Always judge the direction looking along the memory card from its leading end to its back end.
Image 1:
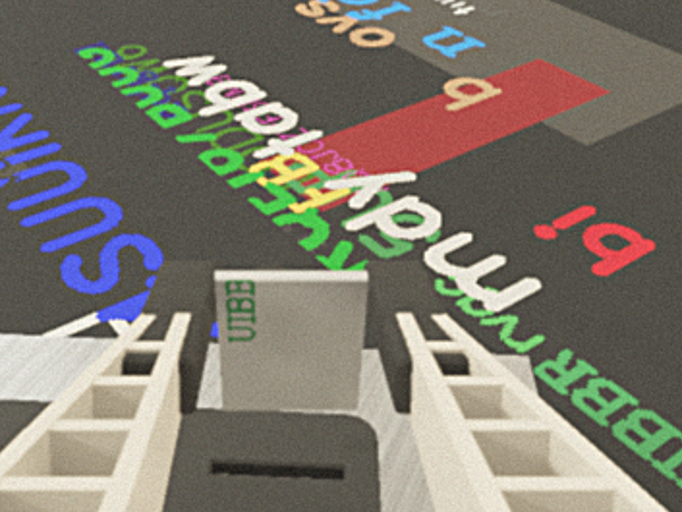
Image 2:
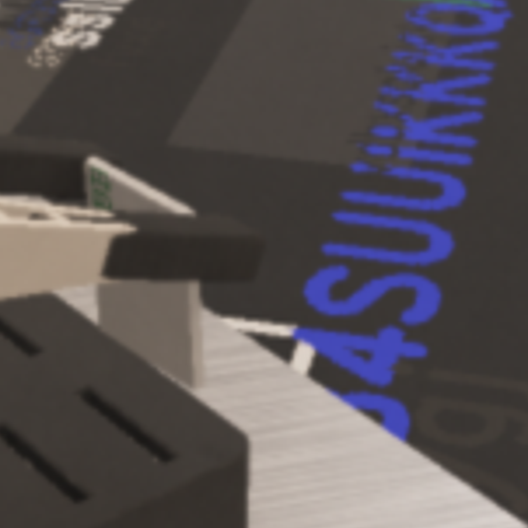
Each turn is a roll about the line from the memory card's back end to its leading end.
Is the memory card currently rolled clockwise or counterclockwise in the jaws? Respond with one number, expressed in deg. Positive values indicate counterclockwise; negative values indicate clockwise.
0
